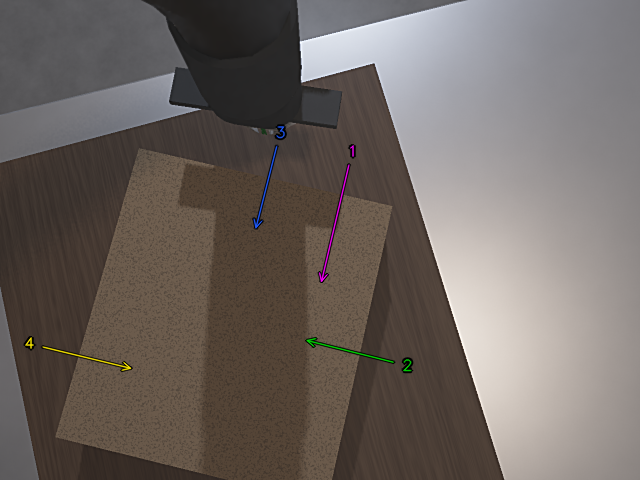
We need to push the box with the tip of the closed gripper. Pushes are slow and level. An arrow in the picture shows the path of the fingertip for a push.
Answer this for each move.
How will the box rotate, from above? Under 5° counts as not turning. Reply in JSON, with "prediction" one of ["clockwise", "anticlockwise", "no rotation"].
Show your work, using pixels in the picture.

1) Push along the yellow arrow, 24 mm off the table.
Center of mass: (234, 319)
Path: (42, 346) to (130, 368)
Looking along the push, its line passes 51 mm right of the center of mass.
Pushing on the right turns it counterclockwise.
Answer: {"prediction": "anticlockwise"}
